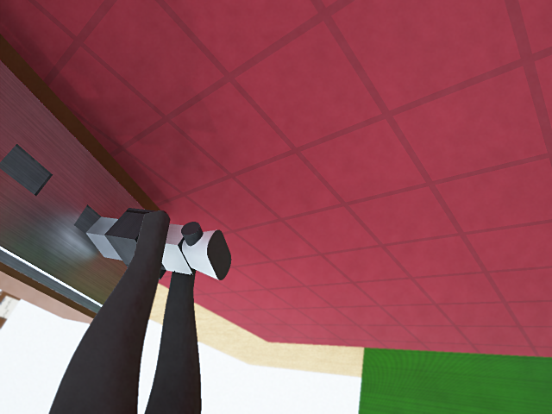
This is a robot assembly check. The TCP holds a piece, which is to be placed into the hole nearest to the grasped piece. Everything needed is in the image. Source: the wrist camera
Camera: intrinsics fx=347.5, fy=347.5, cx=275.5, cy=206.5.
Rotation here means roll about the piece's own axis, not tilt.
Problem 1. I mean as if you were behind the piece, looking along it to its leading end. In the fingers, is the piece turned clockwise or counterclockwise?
Clockwise
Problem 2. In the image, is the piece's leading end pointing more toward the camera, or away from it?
Away
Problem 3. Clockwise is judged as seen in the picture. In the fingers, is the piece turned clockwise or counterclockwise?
Clockwise
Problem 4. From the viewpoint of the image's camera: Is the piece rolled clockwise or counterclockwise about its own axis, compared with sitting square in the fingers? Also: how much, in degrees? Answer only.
Clockwise, 12.0°
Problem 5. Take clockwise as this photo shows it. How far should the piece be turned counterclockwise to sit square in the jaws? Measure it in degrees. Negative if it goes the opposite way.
12.0
